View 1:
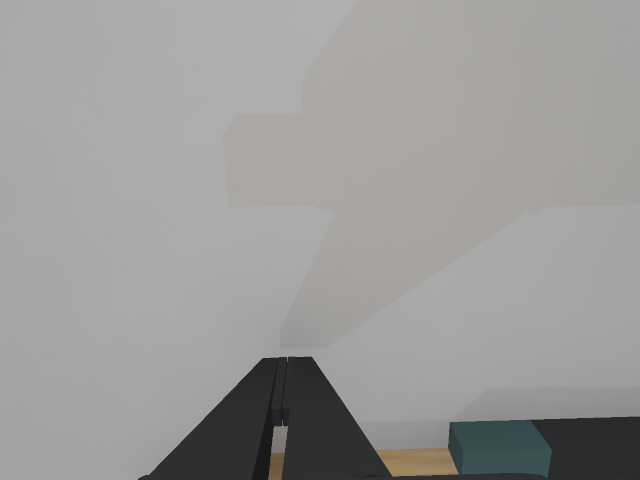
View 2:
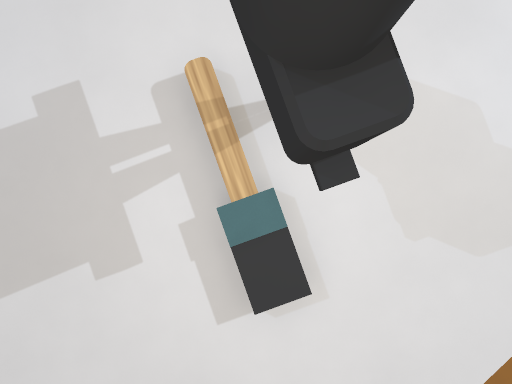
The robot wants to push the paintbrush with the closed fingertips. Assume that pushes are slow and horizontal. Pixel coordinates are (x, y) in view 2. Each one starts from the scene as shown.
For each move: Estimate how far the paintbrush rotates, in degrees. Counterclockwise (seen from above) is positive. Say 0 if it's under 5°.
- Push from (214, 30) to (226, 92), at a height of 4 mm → 0
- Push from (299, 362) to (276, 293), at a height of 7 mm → 0
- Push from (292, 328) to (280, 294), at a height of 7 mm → 0
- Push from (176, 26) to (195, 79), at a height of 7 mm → 0
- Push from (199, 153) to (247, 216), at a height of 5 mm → 0
